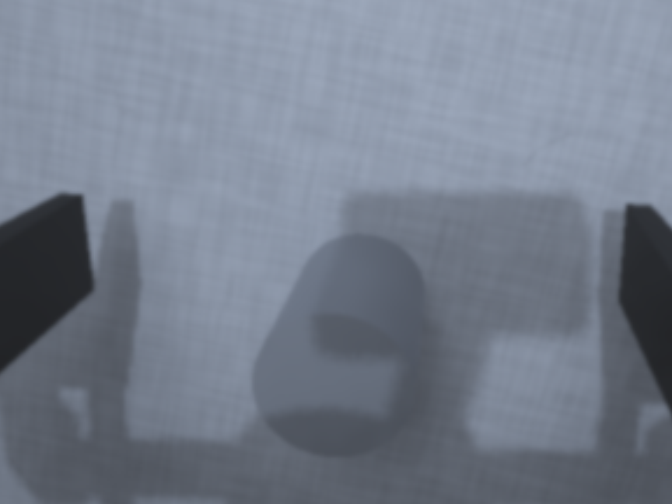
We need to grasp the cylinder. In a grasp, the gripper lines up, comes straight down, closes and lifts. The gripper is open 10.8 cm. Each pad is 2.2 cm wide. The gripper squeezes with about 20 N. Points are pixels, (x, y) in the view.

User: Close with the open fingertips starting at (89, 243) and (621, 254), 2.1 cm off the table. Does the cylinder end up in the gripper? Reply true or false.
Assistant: false
